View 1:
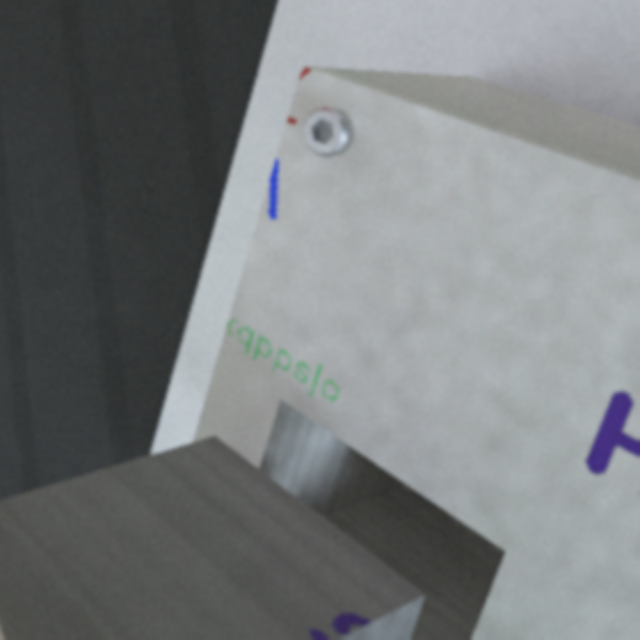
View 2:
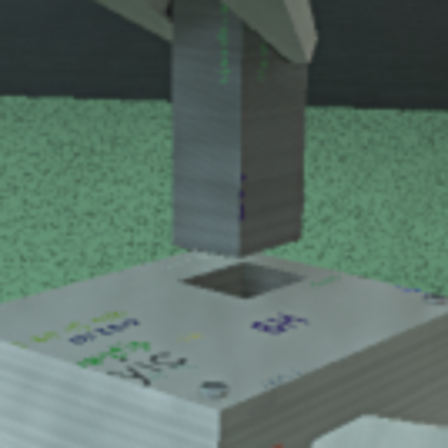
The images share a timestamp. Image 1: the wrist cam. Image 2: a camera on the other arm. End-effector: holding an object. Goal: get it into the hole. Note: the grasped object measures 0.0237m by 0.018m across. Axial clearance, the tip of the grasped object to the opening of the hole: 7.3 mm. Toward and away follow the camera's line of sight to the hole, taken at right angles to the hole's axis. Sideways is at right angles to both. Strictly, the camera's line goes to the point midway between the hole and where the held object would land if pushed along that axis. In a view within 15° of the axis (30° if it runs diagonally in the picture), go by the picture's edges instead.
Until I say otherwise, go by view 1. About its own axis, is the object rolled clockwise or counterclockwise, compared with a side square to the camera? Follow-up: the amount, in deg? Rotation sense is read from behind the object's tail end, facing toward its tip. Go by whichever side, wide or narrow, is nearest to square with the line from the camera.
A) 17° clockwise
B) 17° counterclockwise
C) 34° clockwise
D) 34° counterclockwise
D
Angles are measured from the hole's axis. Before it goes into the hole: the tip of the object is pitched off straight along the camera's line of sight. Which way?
Toward the lens
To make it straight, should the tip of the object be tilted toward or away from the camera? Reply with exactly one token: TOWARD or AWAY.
AWAY
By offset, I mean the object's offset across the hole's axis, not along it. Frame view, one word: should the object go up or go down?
up
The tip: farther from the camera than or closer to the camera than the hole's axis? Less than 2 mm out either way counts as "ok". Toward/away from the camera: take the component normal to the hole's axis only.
Farther
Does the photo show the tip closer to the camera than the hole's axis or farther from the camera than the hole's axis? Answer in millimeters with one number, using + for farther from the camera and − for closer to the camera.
+3.5
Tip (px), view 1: x=288, y=583
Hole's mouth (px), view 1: x=354, y=547
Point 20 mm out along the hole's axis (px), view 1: x=221, y=598
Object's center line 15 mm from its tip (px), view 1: x=181, y=631
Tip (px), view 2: x=238, y=243
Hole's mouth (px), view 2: x=244, y=279
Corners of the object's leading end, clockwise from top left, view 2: x=172, y=247, x=237, y=229, x=302, y=240, x=239, y=259
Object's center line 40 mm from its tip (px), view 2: x=240, y=59
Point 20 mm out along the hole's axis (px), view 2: x=249, y=190
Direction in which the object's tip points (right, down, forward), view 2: [-0.02, 0.96, 0.30]
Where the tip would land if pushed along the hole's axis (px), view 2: x=236, y=275
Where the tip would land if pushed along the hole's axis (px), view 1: x=333, y=565
